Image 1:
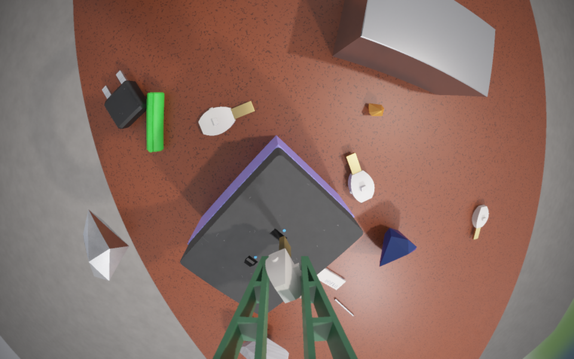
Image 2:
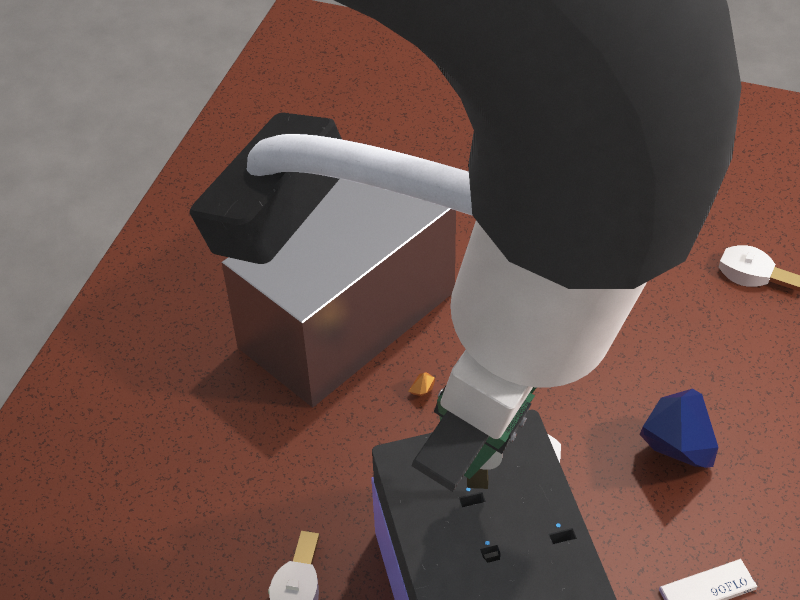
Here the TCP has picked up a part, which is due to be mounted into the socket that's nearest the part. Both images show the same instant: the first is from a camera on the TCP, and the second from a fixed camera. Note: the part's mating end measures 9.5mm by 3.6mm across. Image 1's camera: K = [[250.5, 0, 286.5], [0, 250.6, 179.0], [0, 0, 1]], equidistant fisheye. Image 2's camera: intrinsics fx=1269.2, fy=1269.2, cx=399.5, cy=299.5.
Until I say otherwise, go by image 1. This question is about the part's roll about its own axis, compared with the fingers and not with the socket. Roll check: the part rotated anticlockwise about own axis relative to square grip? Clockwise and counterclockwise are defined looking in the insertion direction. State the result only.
yes
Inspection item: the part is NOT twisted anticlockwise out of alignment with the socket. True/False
True
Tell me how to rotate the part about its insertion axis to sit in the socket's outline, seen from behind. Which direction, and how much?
Counterclockwise, 21 degrees
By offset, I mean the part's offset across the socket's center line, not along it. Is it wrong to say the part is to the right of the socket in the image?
No
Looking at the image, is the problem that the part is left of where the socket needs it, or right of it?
It's right of it.
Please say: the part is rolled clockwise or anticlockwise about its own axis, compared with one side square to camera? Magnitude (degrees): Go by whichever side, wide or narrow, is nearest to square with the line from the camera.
anticlockwise, 26°
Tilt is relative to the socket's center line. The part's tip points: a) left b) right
b
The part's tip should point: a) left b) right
a
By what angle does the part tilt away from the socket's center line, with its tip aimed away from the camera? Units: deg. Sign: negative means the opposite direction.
1
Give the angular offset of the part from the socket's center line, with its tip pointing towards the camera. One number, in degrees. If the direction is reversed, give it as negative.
-1
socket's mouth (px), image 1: [278, 235]
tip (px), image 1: [285, 242]
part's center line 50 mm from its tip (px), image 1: [285, 293]
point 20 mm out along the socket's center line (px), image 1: [279, 252]
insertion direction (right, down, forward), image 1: [-0.07, -0.30, 0.95]
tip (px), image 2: [477, 485]
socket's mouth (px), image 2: [471, 499]
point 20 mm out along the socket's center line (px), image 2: [472, 475]
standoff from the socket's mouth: 7.4 mm
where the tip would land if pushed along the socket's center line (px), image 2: [477, 493]
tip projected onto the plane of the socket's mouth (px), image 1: [284, 236]
